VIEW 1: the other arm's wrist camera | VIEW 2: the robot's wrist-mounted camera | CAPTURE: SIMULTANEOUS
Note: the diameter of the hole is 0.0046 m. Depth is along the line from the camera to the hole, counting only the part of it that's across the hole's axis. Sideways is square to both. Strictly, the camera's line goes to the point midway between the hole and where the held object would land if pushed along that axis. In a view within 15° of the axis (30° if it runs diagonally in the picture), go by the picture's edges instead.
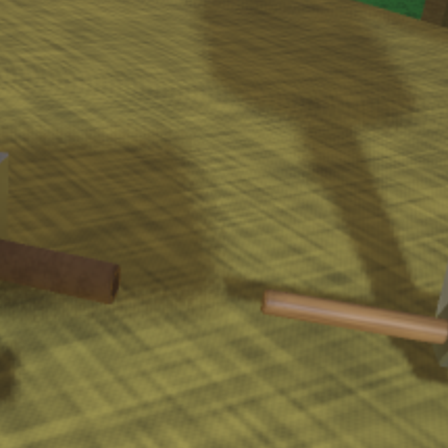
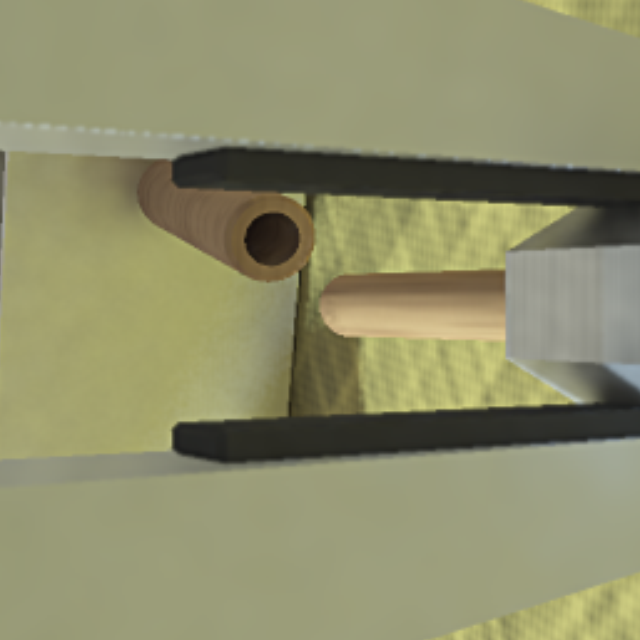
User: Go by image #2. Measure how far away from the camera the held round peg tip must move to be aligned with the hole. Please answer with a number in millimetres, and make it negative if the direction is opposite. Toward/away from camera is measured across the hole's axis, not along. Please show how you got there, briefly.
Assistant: Image #2: tip at (347, 305), hole at (272, 239)
Image #1: tip at (263, 301), hole at (115, 284)
Let g be the gap along the axis, d the offset away from image #2's camera, and s the offset downward in image #2
s ≈ 1.9 mm
In image #2 it looks 6.4 mm out along the axis: 0.35 g + 0.94 d - 0.02 s = 6.4
In image #1 it looks 24.9 mm out along the axis: 0.98 g + 0.02 d - 0.21 s = 24.9
Solving: g = 25.9 mm, d = -2.8 mm
Answer: 2.8

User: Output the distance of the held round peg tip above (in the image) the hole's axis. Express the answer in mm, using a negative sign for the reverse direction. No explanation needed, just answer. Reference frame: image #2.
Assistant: -1.9

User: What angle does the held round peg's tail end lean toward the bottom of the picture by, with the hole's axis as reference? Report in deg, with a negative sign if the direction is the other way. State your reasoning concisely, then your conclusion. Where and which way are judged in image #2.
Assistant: Tip at (347, 305)
30 mm back along its center line: (581, 305)
If it were straight, that would be at (547, 411)
The difference has a component of 109.5 px toward the top of the picture
At about 18.13 px/mm, that's 109.5 / 18.13 = 6.0 mm
Its tail end leans asin(6.0 / 30) = 12° that way, so its tip points toward the bottom of the picture
Answer: -12
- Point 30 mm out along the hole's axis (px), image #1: (284, 322)
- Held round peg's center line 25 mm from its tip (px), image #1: (413, 326)
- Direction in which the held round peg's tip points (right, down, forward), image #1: [-0.98, -0.17, 0.09]
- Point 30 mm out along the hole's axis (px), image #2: (417, 310)
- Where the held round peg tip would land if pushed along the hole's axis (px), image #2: (230, 243)
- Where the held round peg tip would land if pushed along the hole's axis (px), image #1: (116, 269)

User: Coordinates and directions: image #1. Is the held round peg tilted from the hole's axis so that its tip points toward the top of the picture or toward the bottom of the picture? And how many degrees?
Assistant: Down, 3°

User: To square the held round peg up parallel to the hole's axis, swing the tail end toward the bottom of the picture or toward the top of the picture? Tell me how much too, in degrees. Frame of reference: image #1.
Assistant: Down, 3°

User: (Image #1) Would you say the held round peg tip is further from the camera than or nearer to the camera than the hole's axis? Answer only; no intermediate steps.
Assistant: Nearer

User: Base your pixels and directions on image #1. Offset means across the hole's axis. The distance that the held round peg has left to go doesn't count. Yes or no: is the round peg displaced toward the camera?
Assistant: Yes
